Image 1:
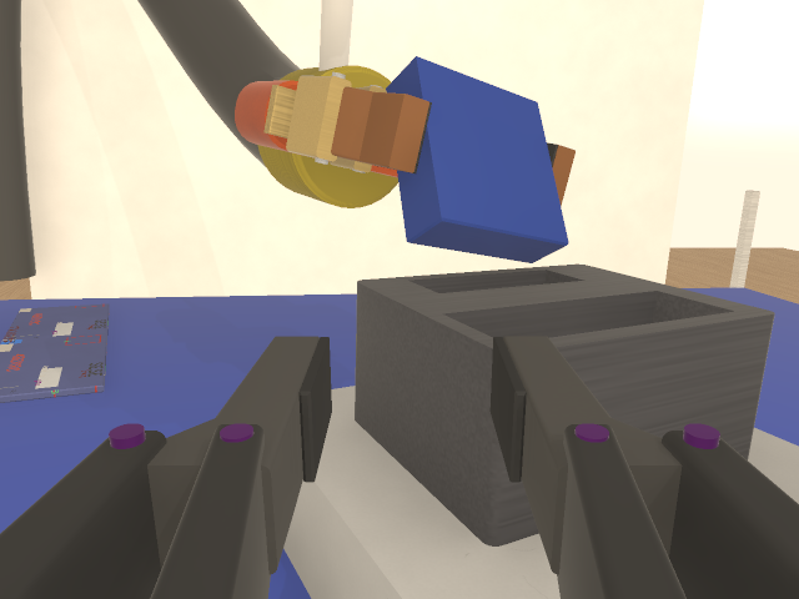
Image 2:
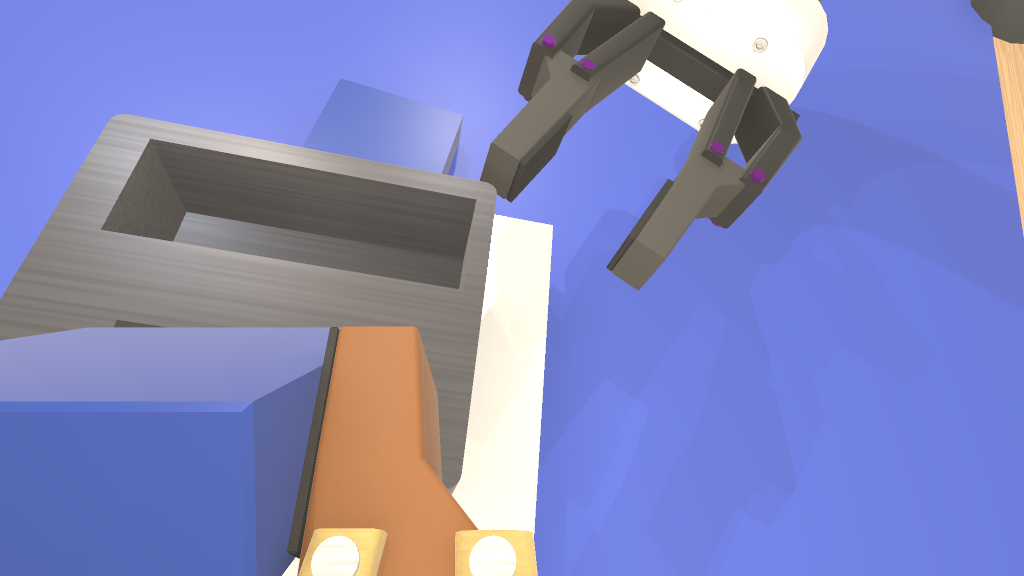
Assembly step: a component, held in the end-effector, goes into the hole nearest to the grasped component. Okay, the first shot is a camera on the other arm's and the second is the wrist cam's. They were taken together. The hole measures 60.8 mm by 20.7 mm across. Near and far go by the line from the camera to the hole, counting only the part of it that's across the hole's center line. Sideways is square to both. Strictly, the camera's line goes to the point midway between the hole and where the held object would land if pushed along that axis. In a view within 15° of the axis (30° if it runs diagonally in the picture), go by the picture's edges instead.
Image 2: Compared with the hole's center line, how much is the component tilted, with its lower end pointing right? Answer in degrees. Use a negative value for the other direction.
26.8
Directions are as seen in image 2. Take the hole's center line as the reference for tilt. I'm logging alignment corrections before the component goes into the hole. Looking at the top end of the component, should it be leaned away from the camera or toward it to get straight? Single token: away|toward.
away
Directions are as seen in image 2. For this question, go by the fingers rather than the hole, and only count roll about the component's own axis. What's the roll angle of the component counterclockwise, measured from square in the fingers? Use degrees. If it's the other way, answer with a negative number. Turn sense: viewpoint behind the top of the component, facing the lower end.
0.0
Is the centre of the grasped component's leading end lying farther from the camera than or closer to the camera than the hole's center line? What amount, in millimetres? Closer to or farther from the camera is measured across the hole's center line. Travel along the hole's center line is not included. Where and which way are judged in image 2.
Closer, 3 mm
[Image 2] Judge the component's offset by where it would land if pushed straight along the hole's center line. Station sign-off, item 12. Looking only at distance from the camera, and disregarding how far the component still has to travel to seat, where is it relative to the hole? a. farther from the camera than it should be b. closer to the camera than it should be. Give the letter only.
b
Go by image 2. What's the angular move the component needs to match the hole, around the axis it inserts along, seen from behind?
7.9 degrees clockwise
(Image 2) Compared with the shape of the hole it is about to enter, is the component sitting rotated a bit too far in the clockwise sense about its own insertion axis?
No
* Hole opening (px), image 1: [498, 280]
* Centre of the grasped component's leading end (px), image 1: [491, 244]
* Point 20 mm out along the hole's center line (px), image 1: [502, 223]
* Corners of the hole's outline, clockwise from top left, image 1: [407, 280], [546, 269], [584, 280], [439, 293]
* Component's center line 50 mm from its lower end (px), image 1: [469, 120]
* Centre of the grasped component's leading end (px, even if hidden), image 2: [243, 375]
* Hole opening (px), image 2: [247, 385]
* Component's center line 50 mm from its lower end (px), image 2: [29, 463]
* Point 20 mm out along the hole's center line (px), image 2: [225, 348]
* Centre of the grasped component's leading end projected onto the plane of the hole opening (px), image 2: [256, 395]
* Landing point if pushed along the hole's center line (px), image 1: [489, 279]
